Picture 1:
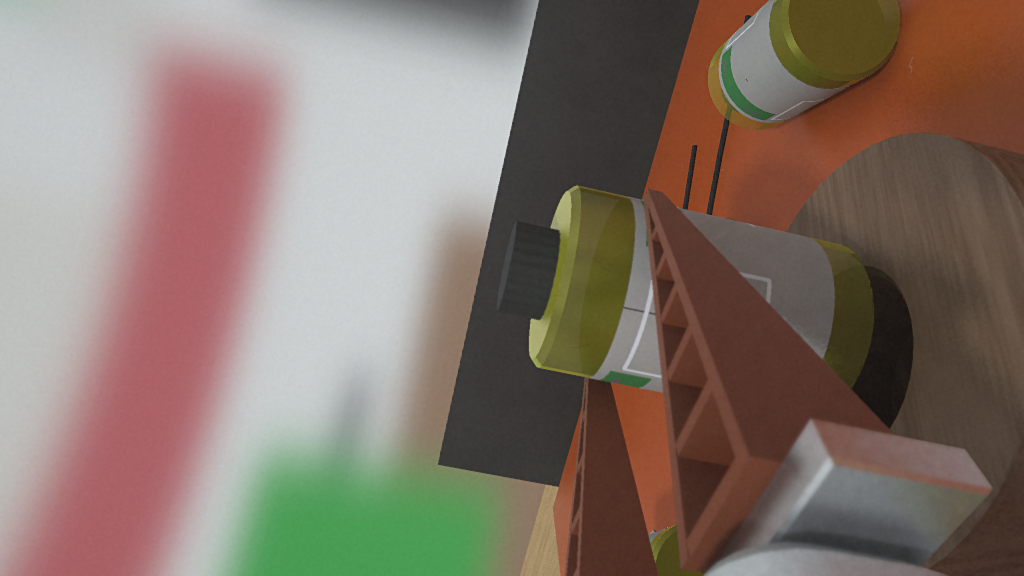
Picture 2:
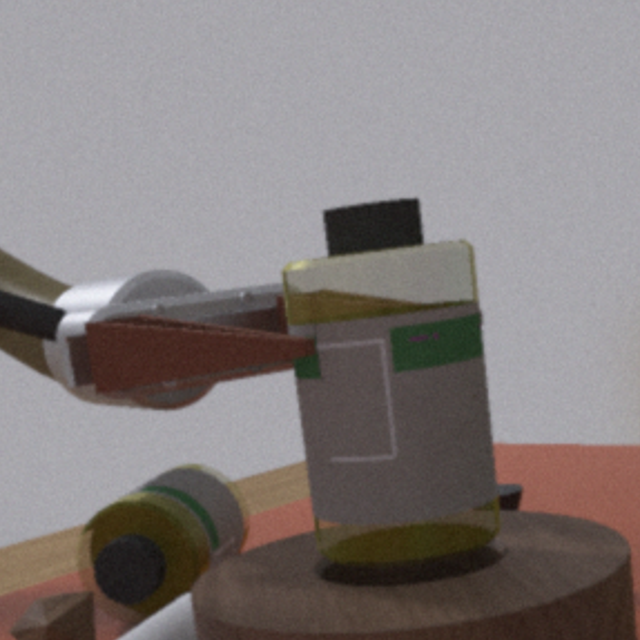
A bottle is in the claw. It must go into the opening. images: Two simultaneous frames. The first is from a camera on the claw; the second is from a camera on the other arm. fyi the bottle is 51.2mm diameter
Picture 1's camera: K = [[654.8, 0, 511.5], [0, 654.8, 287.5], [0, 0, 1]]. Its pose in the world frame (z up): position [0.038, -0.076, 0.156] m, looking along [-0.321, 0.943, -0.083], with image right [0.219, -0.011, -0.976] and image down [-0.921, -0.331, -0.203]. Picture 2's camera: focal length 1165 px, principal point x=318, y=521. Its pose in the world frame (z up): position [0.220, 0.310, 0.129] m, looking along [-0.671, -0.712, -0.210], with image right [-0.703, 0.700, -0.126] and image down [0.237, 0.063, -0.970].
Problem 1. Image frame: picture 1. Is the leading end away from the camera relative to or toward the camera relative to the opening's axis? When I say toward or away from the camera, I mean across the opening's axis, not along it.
away

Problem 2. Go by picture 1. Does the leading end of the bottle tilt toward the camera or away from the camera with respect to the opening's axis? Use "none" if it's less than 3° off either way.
none

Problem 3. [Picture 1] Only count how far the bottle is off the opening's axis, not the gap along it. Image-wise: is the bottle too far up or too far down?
Too far up

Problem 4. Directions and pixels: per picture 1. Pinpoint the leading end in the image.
x=819, y=332

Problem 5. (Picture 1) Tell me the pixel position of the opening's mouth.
x=841, y=362

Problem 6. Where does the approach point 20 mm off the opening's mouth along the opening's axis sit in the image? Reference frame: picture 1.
x=775, y=349

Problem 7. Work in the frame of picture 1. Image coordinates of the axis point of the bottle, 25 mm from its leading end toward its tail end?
x=737, y=315

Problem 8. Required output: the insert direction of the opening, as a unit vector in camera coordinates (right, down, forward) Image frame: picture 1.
[0.98, 0.20, 0.08]

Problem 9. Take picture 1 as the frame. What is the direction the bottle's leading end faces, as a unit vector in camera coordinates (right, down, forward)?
[0.98, 0.20, 0.08]

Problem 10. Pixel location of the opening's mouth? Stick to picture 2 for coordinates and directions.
x=410, y=558

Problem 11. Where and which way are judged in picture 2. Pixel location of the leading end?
x=409, y=543

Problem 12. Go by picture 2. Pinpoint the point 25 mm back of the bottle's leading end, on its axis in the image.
x=399, y=455

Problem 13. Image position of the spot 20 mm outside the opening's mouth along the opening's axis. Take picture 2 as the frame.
x=402, y=490

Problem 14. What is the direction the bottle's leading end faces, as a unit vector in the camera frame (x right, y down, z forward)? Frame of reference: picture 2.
[0.13, 0.97, 0.21]

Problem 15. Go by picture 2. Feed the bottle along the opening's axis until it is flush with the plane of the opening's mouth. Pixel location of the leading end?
x=411, y=565

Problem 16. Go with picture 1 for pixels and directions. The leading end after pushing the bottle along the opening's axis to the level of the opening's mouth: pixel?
x=839, y=336

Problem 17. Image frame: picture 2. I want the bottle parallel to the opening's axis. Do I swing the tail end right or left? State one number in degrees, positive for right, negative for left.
0
